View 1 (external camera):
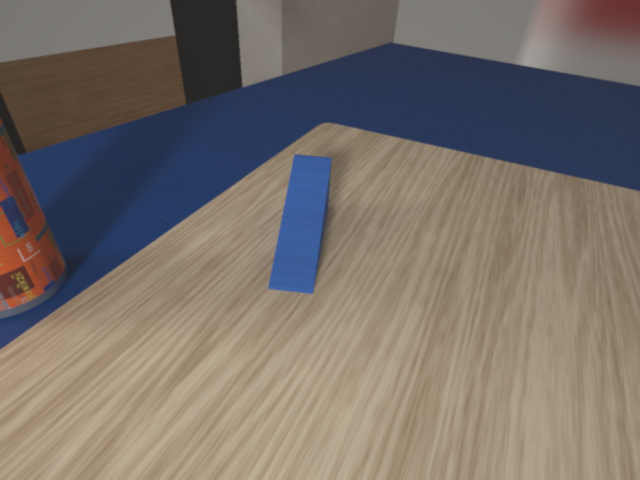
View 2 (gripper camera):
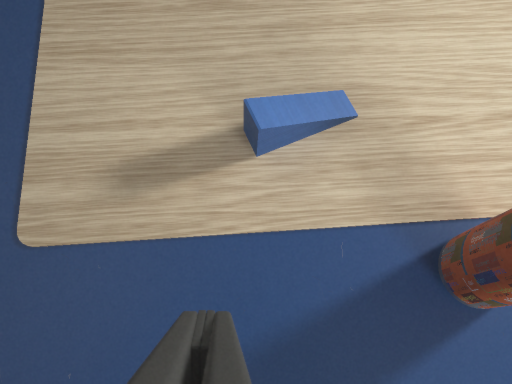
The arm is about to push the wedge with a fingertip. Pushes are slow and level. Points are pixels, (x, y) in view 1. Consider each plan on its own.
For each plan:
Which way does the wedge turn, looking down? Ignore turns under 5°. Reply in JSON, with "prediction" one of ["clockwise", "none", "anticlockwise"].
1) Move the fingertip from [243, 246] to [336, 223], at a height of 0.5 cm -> {"prediction": "anticlockwise"}
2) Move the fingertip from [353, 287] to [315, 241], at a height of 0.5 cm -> {"prediction": "clockwise"}
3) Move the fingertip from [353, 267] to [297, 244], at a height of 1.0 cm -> {"prediction": "clockwise"}
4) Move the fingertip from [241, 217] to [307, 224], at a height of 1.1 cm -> {"prediction": "anticlockwise"}
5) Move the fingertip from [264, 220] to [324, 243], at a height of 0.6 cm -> {"prediction": "anticlockwise"}
